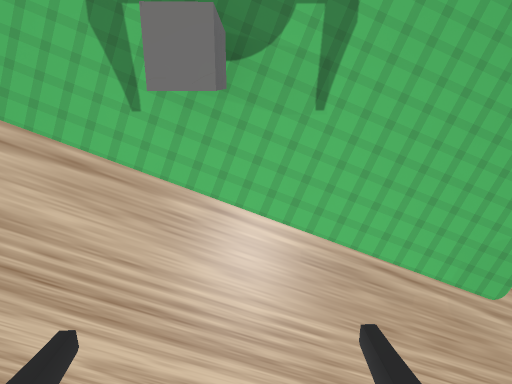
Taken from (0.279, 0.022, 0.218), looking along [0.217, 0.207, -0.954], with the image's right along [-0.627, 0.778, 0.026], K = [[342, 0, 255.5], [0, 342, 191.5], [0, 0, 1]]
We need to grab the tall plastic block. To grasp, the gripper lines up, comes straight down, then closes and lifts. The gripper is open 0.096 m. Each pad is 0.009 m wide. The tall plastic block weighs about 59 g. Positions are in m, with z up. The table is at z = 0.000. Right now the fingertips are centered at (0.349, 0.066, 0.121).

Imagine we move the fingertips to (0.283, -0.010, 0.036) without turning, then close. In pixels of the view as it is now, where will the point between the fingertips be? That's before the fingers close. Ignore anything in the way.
(190, 48)

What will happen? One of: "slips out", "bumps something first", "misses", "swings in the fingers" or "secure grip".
secure grip

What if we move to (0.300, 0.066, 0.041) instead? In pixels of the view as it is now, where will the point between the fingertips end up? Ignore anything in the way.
(286, 170)

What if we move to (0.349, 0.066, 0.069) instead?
(227, 260)

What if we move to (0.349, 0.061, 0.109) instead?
(211, 305)

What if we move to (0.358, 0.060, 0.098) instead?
(197, 303)

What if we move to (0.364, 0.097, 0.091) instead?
(260, 347)

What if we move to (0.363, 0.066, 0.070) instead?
(210, 281)
